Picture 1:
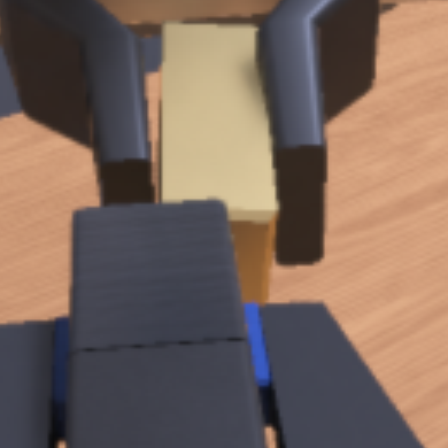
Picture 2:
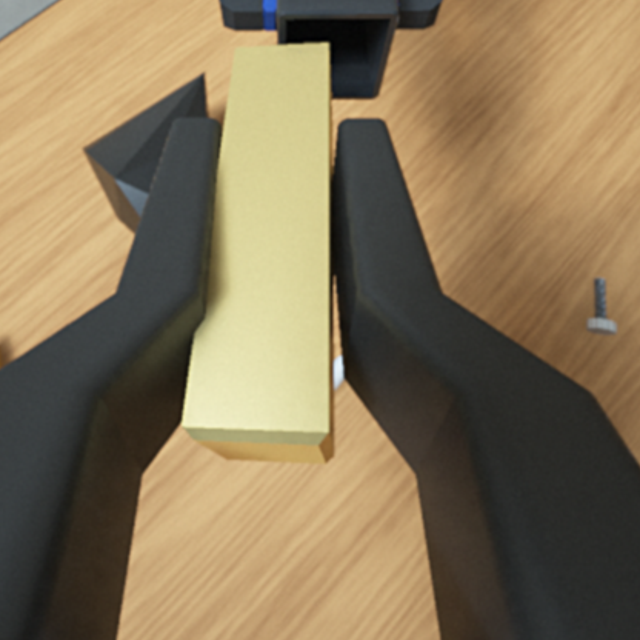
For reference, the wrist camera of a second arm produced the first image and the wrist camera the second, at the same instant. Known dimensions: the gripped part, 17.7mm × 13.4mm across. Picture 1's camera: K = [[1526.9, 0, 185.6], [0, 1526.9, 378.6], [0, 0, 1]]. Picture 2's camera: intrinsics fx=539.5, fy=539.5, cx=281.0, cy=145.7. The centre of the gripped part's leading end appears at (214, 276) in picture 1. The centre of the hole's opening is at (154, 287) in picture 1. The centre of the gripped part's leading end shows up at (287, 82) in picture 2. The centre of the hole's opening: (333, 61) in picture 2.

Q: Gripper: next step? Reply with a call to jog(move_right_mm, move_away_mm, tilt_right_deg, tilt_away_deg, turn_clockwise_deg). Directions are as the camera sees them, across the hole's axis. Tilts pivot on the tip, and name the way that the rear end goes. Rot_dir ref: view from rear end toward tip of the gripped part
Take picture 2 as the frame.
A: jog(7.2, -0.6, 2, 6, 6)
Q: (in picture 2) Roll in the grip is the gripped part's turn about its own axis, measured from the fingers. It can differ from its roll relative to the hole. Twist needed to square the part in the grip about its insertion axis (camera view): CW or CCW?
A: CW
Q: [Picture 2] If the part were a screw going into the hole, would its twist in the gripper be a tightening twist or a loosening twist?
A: It would be a loosening twist of 6 degrees.
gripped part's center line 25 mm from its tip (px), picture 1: (210, 169)
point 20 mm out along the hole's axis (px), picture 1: (149, 211)
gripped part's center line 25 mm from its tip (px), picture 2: (279, 225)
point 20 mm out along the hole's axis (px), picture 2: (339, 174)
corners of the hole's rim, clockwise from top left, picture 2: (285, 18), (391, 18), (372, 97), (285, 97)
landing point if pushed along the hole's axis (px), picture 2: (287, 66)
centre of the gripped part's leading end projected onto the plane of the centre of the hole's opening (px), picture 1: (216, 290)
